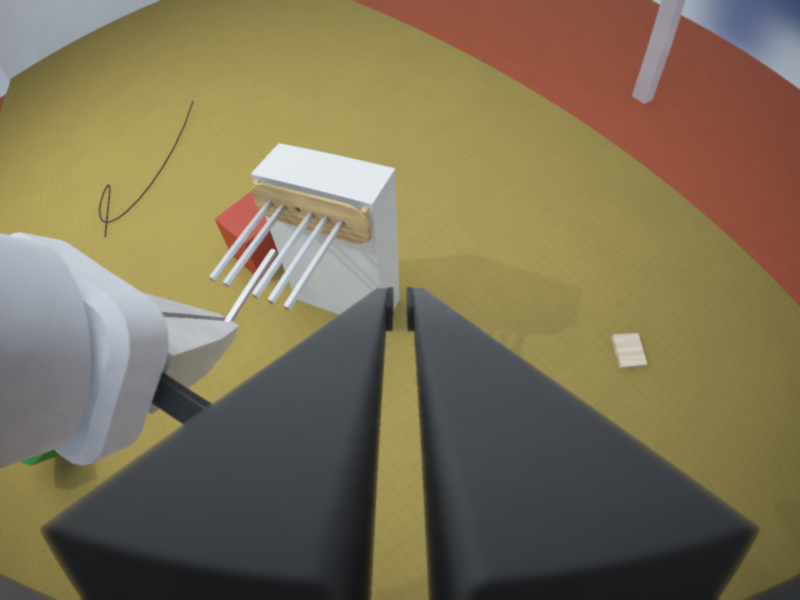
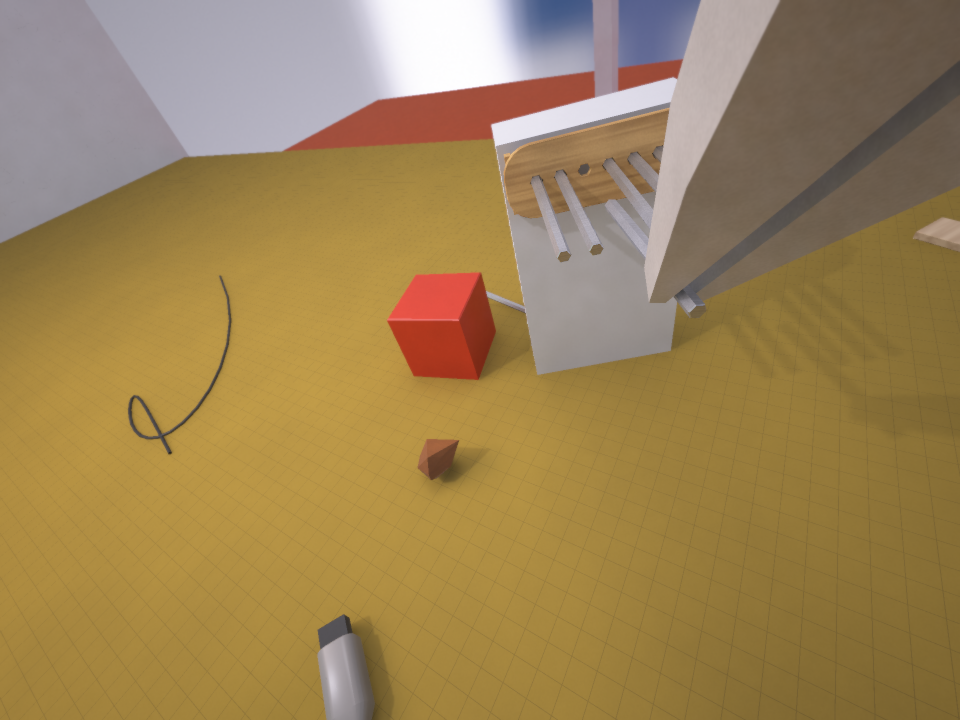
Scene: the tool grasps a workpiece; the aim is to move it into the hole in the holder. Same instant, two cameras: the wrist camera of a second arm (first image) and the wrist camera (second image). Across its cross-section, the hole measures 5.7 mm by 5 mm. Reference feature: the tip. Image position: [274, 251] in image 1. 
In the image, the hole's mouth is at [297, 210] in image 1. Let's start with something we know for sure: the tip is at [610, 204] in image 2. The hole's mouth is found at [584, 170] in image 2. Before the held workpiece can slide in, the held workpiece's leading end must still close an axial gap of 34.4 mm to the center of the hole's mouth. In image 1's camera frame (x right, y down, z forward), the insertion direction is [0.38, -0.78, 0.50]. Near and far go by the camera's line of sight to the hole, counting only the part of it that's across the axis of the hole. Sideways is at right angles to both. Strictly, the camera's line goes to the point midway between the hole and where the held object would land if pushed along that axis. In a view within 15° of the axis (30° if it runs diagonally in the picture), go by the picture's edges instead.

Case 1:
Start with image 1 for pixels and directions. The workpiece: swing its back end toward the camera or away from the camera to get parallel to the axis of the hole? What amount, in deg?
3° away
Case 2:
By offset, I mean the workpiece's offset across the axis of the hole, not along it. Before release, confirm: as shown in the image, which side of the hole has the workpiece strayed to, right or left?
Right
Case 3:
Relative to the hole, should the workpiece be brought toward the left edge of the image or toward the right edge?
It should be brought toward the left edge.
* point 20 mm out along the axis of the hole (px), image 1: [281, 231]
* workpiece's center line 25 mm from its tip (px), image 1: [253, 281]
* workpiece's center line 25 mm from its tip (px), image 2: [632, 231]
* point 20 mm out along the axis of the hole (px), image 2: [595, 186]
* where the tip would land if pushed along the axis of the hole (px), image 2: [590, 173]
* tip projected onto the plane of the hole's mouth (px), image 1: [301, 213]
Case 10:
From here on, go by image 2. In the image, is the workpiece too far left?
No
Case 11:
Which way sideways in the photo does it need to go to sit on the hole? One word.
left
